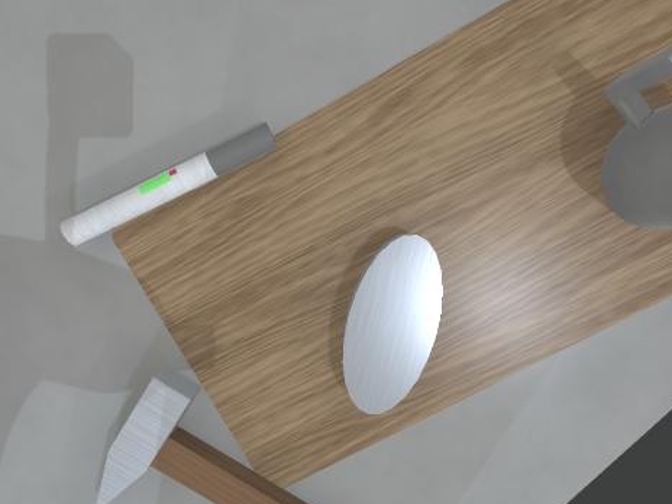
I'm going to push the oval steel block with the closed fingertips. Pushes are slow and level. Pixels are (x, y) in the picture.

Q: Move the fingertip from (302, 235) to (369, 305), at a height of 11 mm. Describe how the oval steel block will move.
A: It slides along with almost no turn.
